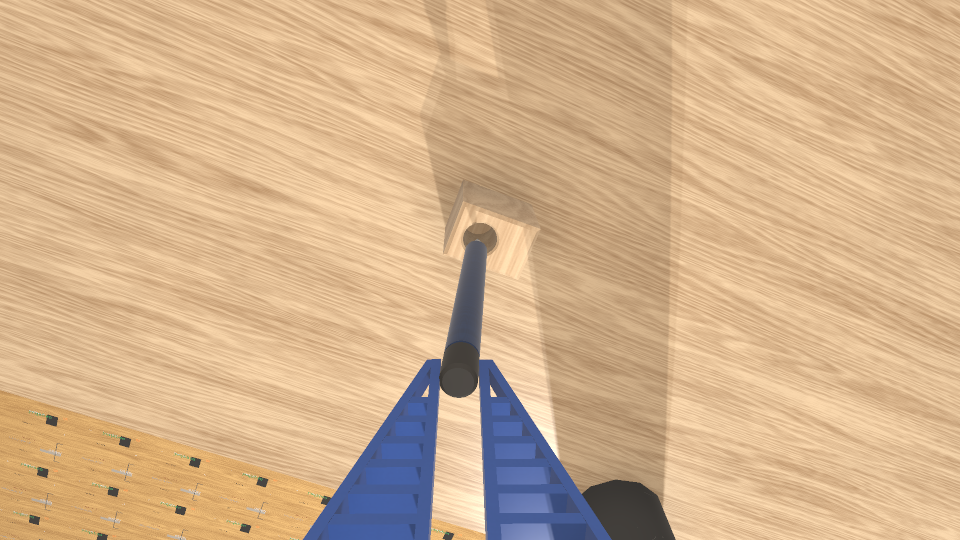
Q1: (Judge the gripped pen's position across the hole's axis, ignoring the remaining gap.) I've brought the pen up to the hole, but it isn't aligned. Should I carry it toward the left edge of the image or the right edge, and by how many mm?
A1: The right edge, 1.2 mm

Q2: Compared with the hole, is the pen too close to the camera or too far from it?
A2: Too close

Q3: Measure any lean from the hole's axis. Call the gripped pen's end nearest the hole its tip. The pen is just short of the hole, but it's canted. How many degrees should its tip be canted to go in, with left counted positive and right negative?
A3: +3°

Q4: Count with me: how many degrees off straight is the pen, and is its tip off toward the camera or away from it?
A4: 6 degrees, away from the camera.

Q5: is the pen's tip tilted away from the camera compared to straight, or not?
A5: yes

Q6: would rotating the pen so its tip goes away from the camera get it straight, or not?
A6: no
